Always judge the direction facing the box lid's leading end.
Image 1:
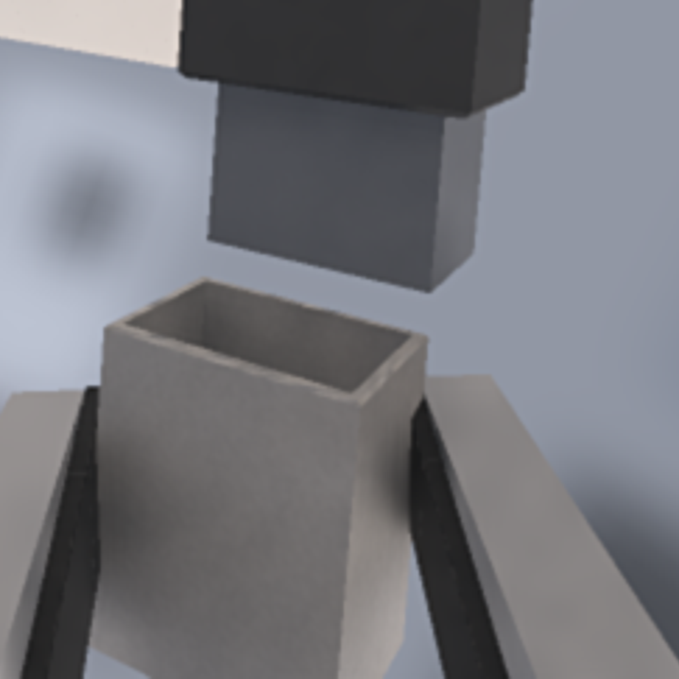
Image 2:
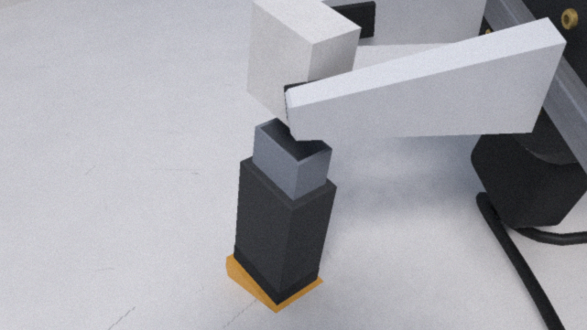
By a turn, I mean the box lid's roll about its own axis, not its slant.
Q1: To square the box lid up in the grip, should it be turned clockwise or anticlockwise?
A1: Anticlockwise
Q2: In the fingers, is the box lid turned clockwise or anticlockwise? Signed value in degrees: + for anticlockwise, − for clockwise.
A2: -29
